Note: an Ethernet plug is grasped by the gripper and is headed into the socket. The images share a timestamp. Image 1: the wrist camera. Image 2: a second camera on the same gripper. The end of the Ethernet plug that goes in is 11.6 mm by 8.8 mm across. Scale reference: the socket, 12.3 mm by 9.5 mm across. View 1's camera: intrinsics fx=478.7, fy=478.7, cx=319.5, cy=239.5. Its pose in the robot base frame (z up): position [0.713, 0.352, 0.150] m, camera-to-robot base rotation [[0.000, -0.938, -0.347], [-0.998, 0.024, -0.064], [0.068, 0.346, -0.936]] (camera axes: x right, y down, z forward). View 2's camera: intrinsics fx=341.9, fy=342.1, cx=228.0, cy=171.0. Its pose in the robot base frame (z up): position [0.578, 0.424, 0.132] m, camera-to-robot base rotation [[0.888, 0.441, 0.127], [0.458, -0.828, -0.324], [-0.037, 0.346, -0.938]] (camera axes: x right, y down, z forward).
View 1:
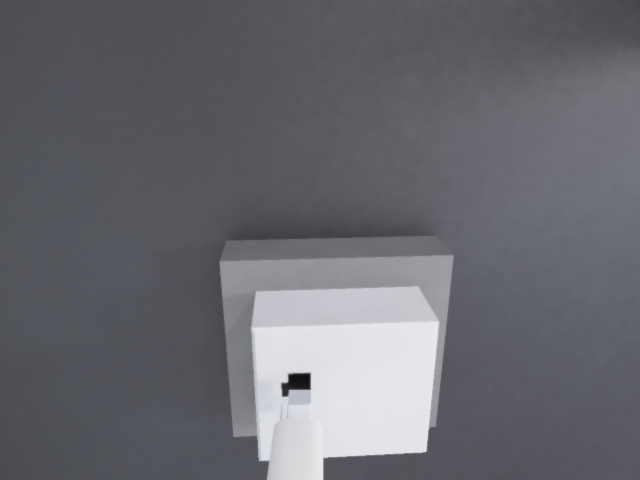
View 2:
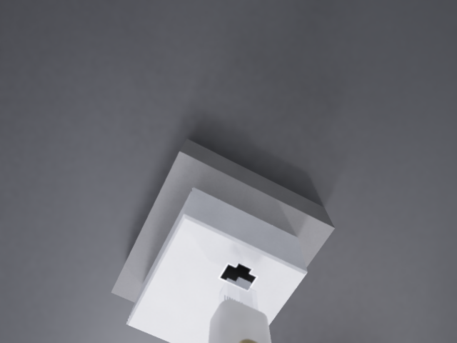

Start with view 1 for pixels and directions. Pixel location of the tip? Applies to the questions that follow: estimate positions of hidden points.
x=300, y=405
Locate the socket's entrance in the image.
x=299, y=389
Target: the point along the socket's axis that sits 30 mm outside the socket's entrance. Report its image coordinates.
x=302, y=462
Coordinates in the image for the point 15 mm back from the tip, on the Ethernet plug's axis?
x=298, y=441
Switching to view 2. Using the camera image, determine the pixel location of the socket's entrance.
x=238, y=277
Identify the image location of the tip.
x=237, y=291
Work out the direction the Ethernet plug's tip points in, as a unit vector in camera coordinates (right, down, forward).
[0.01, -0.29, 0.96]
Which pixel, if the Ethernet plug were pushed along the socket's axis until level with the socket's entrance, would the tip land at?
x=237, y=277
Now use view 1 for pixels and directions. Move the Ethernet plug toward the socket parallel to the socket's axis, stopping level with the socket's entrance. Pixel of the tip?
x=299, y=389
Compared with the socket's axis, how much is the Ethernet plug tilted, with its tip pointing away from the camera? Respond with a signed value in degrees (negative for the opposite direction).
0
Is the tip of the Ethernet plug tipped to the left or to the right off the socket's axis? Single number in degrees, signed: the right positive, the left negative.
4
